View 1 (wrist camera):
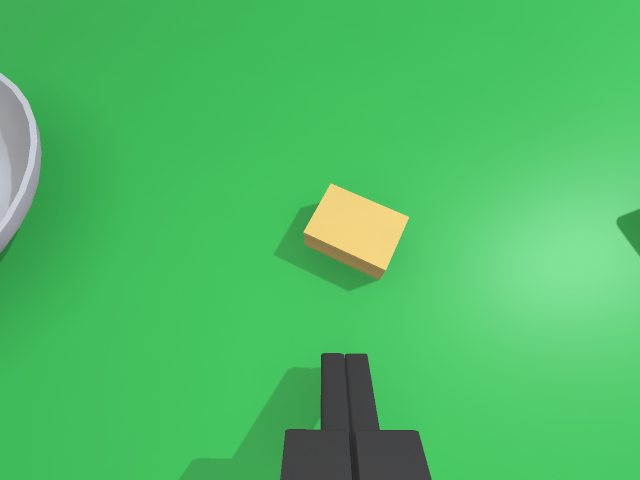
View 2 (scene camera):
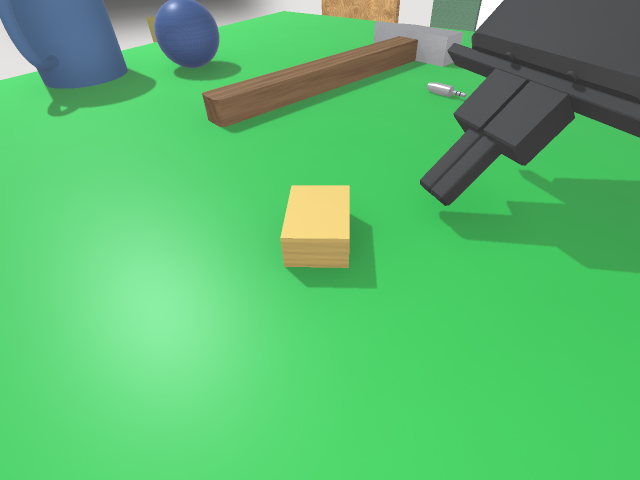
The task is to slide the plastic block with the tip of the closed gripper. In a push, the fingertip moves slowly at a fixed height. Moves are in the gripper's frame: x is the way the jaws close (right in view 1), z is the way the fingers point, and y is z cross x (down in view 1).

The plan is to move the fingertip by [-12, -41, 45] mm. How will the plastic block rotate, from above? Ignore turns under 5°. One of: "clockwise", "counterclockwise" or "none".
clockwise

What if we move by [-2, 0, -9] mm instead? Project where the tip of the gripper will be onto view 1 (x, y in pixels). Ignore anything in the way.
[340, 375]
